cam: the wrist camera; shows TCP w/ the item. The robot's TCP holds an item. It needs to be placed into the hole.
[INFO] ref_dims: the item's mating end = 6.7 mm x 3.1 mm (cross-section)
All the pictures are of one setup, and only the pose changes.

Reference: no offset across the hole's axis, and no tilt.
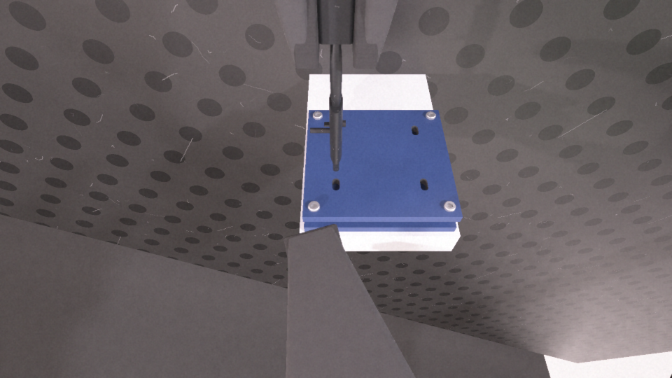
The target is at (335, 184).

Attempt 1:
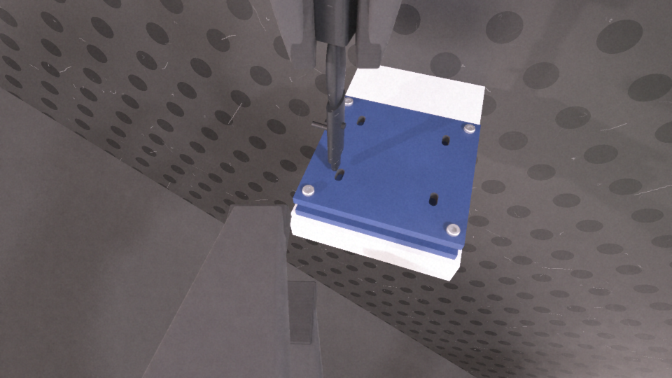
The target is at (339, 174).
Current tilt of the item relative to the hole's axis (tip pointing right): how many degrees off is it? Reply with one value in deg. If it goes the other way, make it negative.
0
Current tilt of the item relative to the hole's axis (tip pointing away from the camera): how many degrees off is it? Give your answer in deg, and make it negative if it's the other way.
0

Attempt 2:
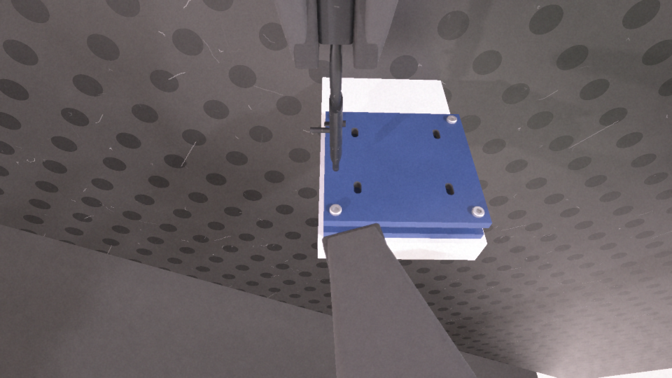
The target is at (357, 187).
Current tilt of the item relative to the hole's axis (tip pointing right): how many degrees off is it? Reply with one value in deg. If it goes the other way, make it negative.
2
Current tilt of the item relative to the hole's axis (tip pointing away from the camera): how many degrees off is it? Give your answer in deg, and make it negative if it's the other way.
2

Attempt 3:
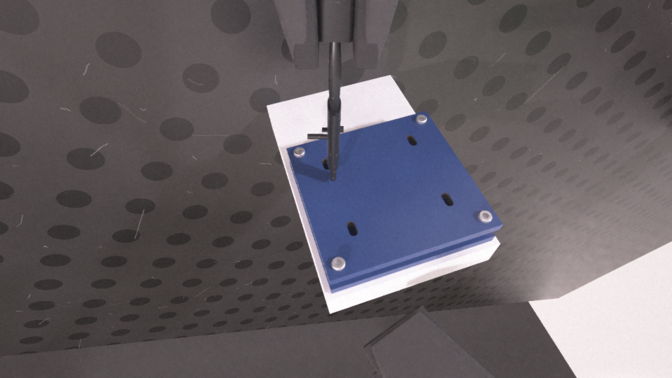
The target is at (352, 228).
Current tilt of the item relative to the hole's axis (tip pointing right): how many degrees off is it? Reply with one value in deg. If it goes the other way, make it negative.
-4
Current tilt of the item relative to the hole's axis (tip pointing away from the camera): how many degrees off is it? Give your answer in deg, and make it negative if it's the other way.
-5
